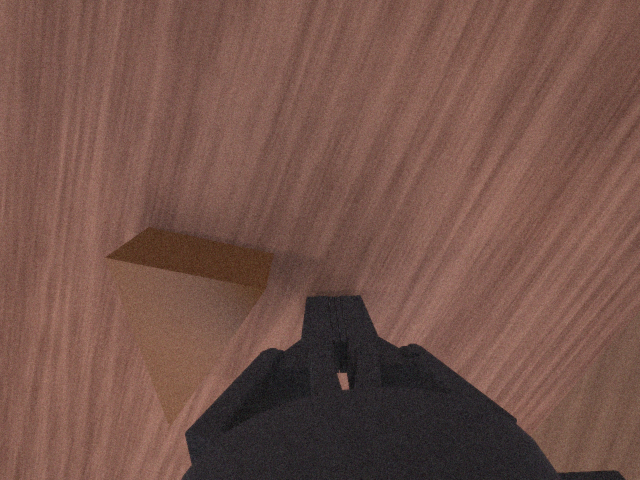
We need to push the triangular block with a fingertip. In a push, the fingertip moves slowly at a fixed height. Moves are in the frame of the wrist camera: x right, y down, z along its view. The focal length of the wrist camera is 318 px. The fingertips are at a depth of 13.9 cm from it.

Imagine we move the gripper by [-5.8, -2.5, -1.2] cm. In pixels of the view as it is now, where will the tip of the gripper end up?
[190, 253]

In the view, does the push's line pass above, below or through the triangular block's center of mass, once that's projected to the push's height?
Above it

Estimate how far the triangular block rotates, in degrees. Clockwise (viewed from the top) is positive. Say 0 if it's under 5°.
-62

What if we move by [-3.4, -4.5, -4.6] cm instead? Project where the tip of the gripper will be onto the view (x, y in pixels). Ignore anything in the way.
[224, 192]

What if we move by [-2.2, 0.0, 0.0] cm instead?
[282, 310]
